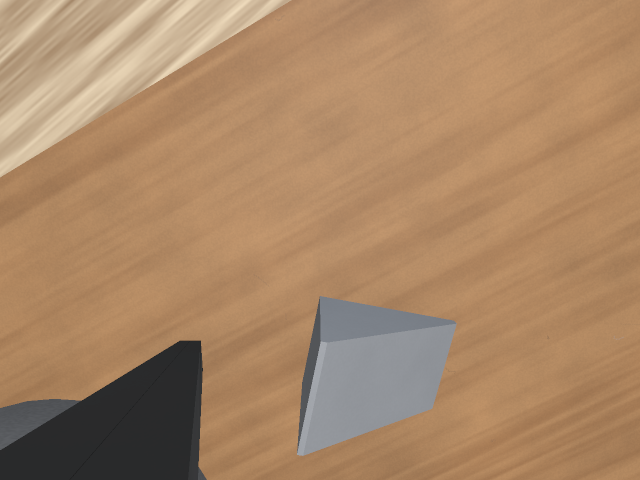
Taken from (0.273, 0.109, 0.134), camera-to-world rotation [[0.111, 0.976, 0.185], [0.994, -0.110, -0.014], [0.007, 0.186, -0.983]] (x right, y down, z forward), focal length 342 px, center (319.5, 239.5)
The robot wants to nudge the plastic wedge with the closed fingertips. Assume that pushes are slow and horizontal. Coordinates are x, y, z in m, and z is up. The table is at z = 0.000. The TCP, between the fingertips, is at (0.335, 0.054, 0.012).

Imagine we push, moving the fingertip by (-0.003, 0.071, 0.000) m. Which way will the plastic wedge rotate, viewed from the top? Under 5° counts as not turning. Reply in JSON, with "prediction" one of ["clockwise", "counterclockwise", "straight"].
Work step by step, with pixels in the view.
The push goes from (192, 353) to (375, 327).
In the view, it goes mostly right.
The center of mass is at (362, 365).
The push's line passes above the center of mass.
Pushing right, above the center of mass, turns it clockwise.
Answer: {"prediction": "clockwise"}
